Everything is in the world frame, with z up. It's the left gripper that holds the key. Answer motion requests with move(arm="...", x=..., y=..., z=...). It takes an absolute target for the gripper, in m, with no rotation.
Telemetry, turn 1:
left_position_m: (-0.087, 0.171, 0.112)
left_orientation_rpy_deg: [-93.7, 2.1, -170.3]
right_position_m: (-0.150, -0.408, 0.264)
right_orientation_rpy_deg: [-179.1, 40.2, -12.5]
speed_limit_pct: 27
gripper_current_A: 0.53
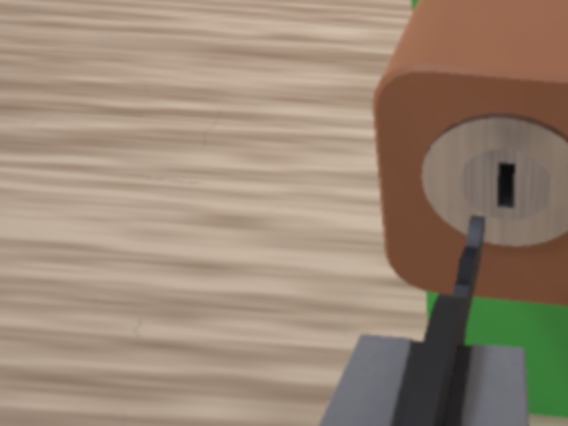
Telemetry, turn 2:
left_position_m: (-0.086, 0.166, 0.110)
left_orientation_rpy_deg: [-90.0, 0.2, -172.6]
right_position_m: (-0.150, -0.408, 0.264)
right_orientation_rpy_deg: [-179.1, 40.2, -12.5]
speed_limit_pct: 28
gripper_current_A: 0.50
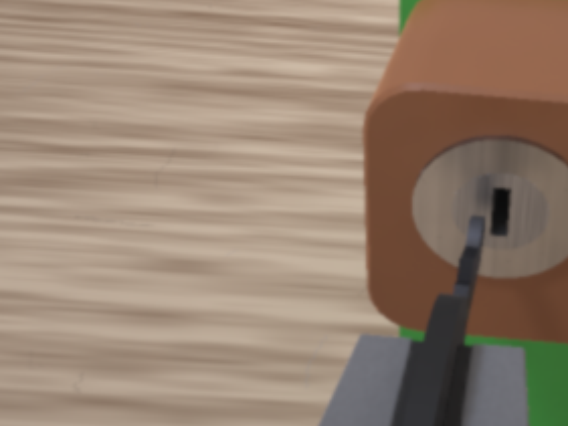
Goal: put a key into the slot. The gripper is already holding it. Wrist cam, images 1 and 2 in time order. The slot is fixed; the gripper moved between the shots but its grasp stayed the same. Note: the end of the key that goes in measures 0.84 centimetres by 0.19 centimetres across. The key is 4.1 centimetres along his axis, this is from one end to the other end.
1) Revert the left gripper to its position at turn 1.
move(arm="left", x=-0.087, y=0.171, z=0.112)
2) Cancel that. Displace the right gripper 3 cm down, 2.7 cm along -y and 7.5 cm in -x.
move(arm="right", x=-0.225, y=-0.435, z=0.234)
